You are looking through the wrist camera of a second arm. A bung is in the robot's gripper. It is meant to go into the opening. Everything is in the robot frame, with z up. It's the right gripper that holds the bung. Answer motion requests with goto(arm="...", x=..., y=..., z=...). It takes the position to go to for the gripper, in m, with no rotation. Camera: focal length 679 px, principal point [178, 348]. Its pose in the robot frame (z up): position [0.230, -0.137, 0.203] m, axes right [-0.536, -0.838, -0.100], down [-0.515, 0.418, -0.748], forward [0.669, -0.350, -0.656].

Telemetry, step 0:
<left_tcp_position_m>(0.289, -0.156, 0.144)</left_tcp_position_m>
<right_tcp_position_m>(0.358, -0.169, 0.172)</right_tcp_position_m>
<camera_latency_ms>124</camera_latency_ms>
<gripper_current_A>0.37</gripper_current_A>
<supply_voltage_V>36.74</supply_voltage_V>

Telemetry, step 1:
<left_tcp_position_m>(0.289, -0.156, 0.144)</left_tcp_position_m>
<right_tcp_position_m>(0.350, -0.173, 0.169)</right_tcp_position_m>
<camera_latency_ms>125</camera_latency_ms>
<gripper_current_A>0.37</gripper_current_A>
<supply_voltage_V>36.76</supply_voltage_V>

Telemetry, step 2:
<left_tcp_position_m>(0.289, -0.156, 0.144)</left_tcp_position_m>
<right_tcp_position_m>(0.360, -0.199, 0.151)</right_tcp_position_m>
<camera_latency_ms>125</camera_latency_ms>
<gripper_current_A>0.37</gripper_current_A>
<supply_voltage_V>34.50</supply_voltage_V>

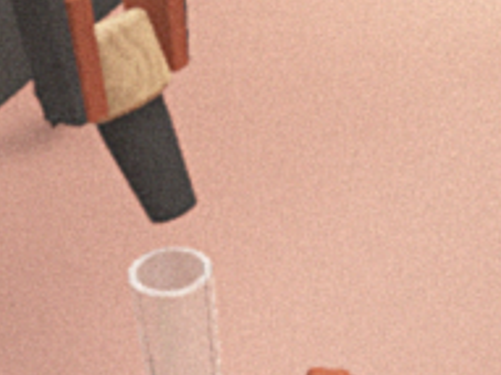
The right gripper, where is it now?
(0.360, -0.199, 0.151)
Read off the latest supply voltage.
34.50 V
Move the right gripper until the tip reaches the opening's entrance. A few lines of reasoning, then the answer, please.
Now at (0.360, -0.199, 0.151)
Move by (-0.006, 0.006, -0.011)
x: 0.360 - 0.006 = 0.354
y: -0.199 + 0.006 = -0.193
z: 0.151 - 0.011 = 0.140
Answer: goto(arm="right", x=0.354, y=-0.193, z=0.140)
